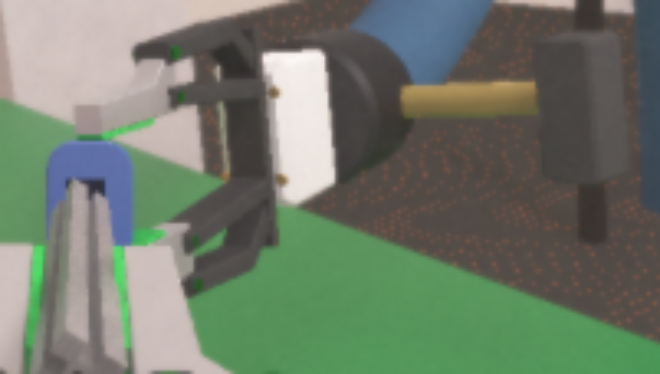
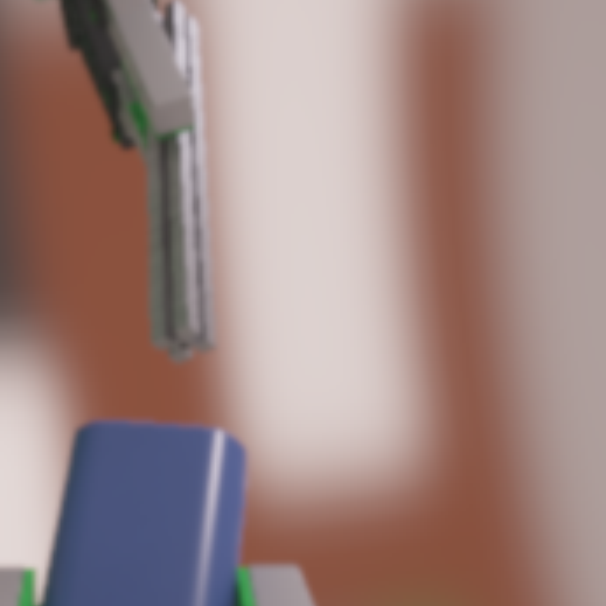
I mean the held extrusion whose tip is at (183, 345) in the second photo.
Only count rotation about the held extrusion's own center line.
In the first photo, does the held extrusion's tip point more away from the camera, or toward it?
Away

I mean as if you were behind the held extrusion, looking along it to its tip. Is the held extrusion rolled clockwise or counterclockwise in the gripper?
Clockwise
